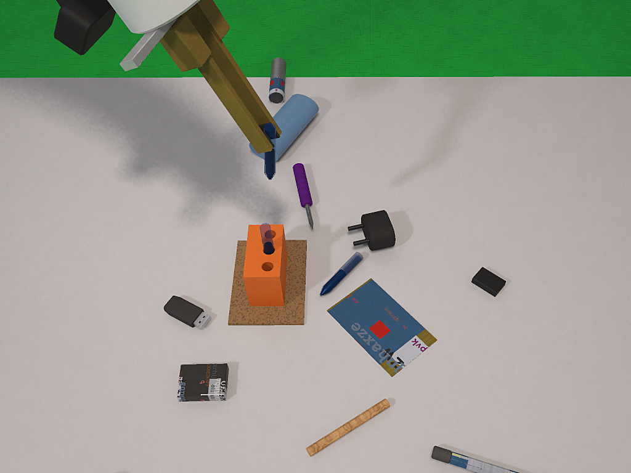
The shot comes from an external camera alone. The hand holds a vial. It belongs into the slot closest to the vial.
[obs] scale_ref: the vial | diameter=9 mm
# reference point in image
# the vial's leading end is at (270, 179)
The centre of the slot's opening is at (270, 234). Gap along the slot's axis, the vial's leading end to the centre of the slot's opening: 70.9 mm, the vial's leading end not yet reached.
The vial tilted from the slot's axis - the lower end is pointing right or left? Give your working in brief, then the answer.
Lower end at (270, 179)
50 mm back along its center line: (269, 134)
If it were straight, that would be at (263, 133)
The difference has a component of 6.2 px right
At about 1.34 px/mm, that's 6.2 / 1.34 = 4.6 mm
Its top leans asin(4.6 / 50) = 5° that way, so its lower end points left
So: Left
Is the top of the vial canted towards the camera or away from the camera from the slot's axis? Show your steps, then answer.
If it were straight, the vial would be seen about 44° from end-on
It's seen about 41° from end-on
Its top leans 44 - 41 = 3° towards the camera, so its lower end points away from the camera
So: Towards
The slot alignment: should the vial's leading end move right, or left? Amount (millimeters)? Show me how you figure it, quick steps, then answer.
Lower end at (270, 179), slot at (270, 234)
Gap along the axis ≈ 70.9 mm
Pushed straight in, it lands at (277, 233)
Its miss has a component of 7.7 px right
Scale that way ≈ 1.12 px/mm
Offset = 7.7 / 1.12 = 6.9 mm
So: Left, 6.9 mm
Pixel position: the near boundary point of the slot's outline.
(270, 238)
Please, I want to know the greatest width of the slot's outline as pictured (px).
11 px
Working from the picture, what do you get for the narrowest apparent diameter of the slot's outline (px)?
9 px
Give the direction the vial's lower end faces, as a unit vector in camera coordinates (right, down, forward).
[-0.05, 0.59, 0.80]
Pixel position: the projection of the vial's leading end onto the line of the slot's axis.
(261, 180)
